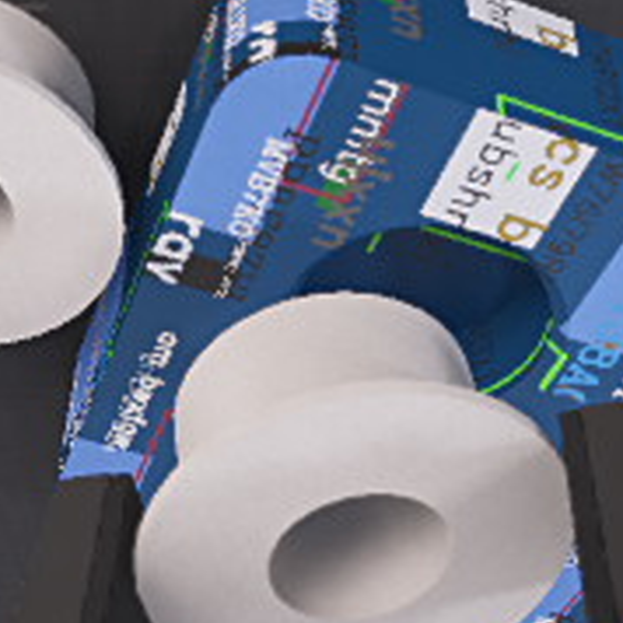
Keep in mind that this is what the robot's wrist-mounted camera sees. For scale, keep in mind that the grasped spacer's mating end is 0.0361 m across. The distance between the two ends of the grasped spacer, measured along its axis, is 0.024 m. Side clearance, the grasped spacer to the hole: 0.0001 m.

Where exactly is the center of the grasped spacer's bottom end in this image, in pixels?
[324, 410]
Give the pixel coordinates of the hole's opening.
[421, 337]
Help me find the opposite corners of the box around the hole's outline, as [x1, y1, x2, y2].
[290, 236, 553, 426]
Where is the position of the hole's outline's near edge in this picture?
[422, 236]
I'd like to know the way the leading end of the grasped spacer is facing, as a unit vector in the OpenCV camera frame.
[-0.18, -0.68, 0.71]
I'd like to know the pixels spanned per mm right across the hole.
7.3
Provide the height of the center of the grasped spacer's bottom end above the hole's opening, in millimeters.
25.3 mm
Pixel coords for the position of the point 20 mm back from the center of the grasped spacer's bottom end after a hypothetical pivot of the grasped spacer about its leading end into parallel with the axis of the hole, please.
[323, 542]
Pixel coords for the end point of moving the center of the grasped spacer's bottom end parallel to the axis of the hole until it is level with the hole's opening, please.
[325, 271]
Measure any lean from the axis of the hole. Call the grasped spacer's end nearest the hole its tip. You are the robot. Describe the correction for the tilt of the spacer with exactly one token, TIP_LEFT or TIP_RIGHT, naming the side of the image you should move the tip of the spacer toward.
TIP_RIGHT
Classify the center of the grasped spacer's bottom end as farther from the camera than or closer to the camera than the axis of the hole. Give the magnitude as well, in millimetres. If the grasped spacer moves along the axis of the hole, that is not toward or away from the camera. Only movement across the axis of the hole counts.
closer, 12.7 mm
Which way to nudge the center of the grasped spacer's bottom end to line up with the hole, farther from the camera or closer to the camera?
farther
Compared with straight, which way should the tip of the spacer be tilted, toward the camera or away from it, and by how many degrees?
Toward the camera, 3°
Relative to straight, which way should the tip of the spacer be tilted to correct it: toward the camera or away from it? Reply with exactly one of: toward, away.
toward
